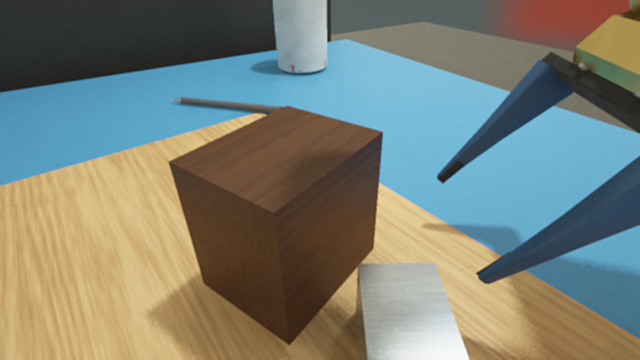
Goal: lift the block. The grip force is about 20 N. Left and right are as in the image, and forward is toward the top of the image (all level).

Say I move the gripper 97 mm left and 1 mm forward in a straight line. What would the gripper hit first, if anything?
The hammer
